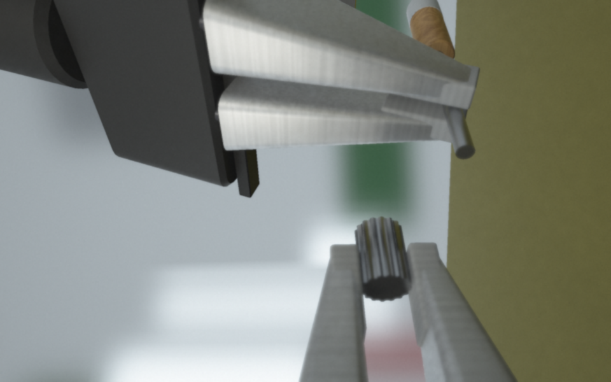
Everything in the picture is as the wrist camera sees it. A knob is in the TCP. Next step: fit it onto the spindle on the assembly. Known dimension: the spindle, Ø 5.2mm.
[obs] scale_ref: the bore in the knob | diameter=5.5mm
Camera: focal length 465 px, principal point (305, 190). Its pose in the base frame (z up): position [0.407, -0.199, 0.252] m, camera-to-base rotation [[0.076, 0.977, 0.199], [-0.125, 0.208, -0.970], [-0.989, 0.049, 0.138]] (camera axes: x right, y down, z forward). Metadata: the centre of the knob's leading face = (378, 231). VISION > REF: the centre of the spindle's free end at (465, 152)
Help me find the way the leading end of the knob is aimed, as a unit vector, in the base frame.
[-0.59, -0.80, 0.06]
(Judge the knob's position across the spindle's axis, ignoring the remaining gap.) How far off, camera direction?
18.4 mm too far from the camera.
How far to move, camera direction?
18.4 mm toward the camera.
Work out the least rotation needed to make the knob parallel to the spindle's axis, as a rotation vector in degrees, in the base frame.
[2, -1, 2]
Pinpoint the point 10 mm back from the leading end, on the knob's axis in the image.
(382, 259)
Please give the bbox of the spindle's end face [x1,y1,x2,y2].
[455, 144, 475, 159]
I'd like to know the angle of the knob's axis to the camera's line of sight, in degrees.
53
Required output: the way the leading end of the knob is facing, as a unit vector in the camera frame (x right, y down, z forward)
[-0.01, -0.74, 0.67]
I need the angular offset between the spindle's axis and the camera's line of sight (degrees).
43
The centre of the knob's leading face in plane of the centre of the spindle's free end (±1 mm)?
No
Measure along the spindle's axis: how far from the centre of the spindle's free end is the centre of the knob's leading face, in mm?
7.4 mm
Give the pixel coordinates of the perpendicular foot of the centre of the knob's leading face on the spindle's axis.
(471, 171)
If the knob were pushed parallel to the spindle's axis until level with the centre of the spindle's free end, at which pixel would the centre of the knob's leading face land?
(376, 212)
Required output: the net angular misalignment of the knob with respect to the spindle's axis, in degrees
3
